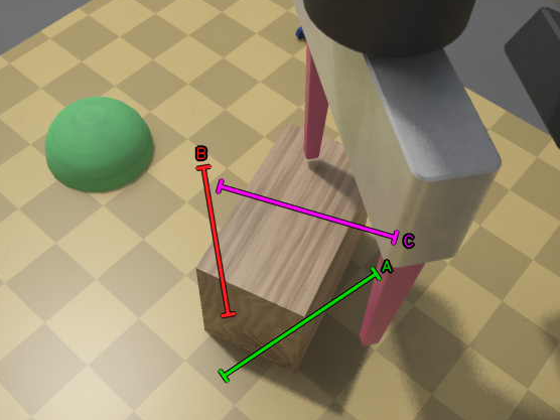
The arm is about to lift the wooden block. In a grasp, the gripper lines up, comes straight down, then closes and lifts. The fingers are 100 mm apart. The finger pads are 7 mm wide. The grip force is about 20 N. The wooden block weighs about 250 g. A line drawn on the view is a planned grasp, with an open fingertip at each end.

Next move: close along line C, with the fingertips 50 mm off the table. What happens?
It's held firmly, and lifts cleanly.
